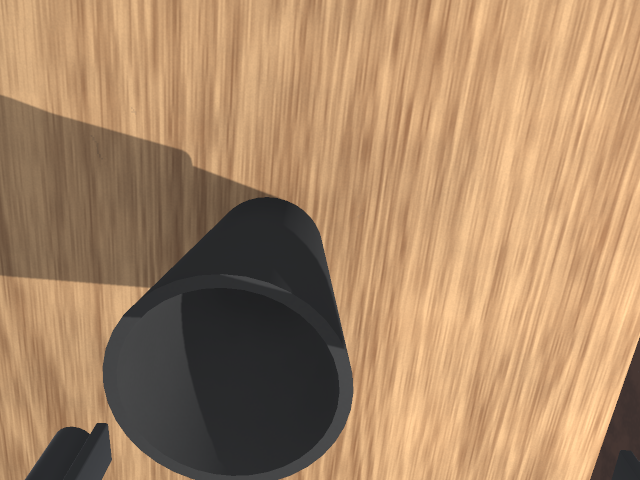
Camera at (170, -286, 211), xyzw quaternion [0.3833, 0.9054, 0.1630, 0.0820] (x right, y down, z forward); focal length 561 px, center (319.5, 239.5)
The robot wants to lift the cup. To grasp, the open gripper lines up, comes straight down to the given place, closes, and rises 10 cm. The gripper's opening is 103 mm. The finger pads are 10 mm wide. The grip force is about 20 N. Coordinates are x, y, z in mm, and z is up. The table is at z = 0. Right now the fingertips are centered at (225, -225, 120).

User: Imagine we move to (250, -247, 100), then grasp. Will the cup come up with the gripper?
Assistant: No.

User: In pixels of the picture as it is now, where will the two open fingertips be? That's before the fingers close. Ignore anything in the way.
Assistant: (6, 391) and (431, 413)

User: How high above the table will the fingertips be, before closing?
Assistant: 100 mm

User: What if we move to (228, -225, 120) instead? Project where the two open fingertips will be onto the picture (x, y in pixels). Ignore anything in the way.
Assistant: (102, 449) and (601, 475)

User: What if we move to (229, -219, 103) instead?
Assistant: (148, 417) and (584, 440)

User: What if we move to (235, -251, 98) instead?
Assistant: (30, 339) and (466, 362)
